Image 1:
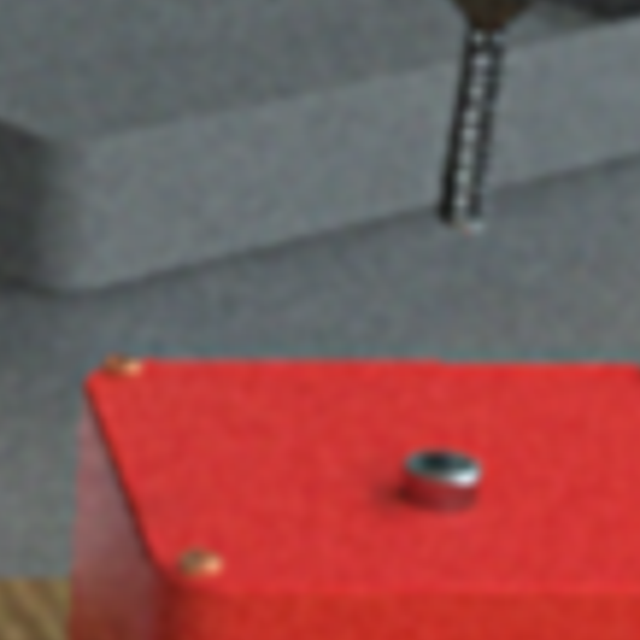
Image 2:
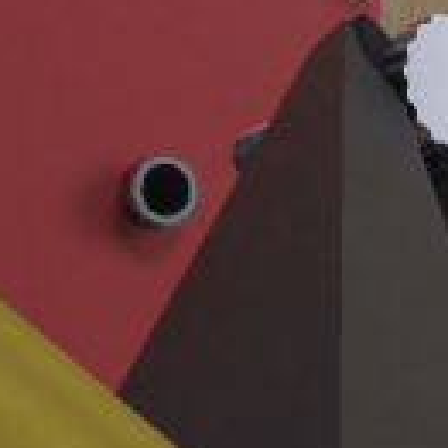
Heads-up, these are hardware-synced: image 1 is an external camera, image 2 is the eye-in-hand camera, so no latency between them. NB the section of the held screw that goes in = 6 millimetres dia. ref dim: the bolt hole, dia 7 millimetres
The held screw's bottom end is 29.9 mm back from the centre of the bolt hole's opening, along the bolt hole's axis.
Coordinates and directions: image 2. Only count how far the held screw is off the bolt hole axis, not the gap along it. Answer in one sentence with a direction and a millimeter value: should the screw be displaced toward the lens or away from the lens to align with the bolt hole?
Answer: It should be displaced 2.4 mm away from the lens.
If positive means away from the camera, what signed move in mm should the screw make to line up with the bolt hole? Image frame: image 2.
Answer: +2.4 mm
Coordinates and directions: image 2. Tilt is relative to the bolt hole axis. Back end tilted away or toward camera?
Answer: away
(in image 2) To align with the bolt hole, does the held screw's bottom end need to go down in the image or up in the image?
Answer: down
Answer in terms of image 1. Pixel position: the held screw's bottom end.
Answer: (458, 222)
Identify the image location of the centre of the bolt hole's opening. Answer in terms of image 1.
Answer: (442, 462)
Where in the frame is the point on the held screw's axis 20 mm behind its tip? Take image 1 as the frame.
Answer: (484, 62)
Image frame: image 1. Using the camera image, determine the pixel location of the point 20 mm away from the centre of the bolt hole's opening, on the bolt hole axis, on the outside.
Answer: (458, 308)
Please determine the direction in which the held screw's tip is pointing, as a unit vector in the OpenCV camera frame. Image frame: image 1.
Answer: [-0.15, 0.88, 0.44]
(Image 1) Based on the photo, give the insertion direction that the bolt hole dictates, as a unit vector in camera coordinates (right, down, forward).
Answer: [-0.08, 0.90, 0.44]
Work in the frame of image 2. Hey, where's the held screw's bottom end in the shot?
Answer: (252, 157)
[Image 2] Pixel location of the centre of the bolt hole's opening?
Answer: (166, 190)
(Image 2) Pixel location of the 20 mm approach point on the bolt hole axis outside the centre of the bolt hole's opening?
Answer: (234, 171)
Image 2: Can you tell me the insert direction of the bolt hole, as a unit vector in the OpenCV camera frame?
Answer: [-0.53, 0.17, 0.83]
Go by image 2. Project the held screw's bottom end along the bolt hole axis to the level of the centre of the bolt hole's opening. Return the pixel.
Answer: (147, 186)
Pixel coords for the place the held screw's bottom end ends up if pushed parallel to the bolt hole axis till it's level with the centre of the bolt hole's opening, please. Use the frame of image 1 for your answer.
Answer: (434, 454)
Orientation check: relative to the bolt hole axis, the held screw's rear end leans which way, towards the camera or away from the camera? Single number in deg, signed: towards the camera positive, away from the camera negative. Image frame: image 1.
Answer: 0
